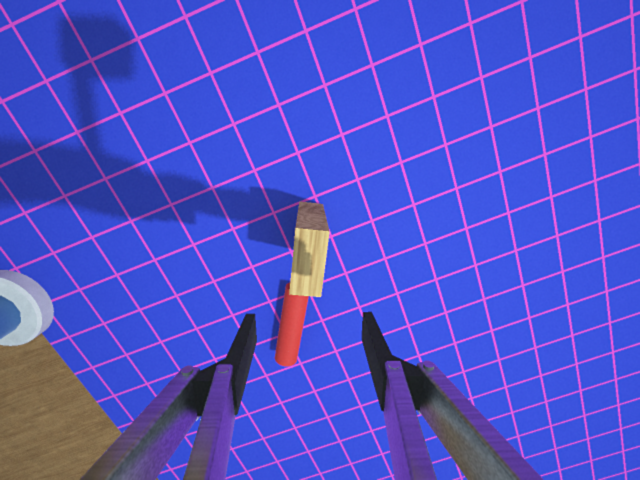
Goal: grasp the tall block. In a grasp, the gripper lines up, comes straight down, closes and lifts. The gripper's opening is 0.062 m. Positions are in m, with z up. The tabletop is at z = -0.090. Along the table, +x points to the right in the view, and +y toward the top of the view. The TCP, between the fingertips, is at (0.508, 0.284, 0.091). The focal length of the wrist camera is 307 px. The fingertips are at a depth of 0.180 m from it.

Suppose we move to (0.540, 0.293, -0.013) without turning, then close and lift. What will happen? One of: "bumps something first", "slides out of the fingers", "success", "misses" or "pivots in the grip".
bumps something first

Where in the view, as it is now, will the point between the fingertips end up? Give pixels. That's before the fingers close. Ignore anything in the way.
(344, 251)

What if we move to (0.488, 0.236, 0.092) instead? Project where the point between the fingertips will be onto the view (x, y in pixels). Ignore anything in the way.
(279, 393)

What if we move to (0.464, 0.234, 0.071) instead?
(247, 373)
